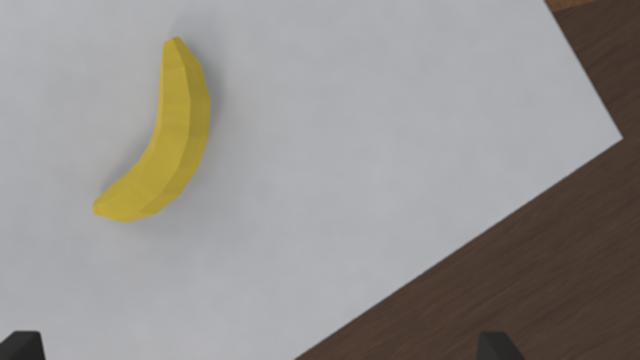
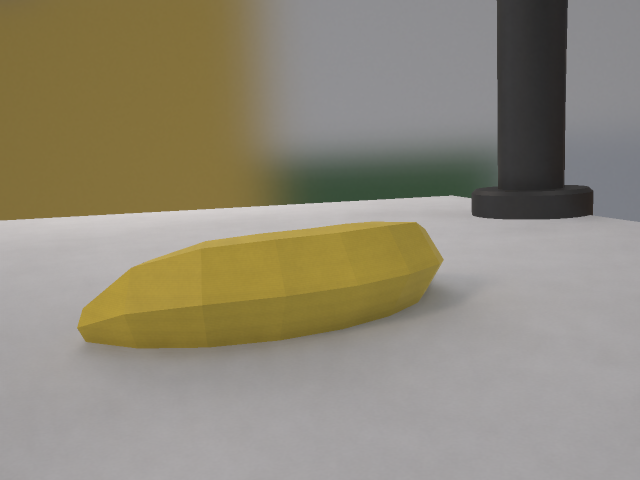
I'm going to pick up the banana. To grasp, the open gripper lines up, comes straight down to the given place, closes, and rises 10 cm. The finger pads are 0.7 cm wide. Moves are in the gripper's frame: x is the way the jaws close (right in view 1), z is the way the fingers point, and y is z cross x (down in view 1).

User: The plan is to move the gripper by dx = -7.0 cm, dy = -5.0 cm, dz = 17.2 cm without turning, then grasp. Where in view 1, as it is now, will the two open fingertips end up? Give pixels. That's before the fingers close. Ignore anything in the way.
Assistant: (97, 97) and (268, 99)

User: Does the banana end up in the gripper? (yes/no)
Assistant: yes
